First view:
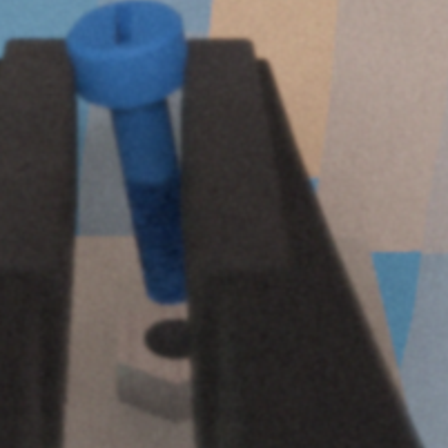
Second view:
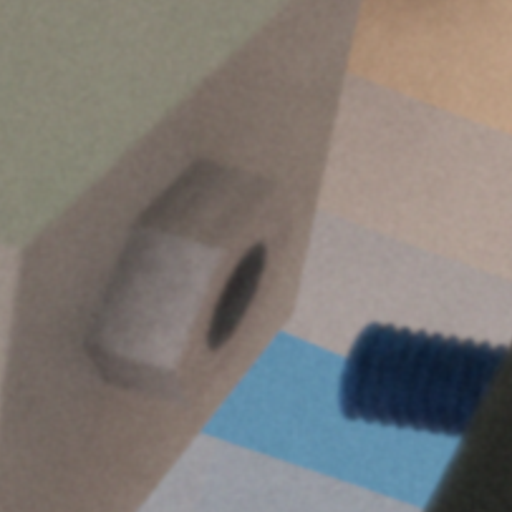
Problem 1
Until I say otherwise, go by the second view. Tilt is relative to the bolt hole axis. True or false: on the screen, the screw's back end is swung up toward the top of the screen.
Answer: True
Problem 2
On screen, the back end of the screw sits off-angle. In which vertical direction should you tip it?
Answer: Down
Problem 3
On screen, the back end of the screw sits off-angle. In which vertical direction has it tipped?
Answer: Up
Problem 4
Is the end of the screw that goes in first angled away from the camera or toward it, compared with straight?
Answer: away
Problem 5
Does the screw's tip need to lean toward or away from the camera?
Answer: It needs to lean toward the camera.
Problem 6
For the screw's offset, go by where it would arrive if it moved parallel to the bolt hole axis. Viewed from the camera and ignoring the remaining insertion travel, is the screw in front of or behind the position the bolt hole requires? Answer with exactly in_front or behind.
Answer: in_front
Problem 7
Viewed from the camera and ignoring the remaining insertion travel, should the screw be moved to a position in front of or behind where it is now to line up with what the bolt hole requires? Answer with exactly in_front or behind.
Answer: behind
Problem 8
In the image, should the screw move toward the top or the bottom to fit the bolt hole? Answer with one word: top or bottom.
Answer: top
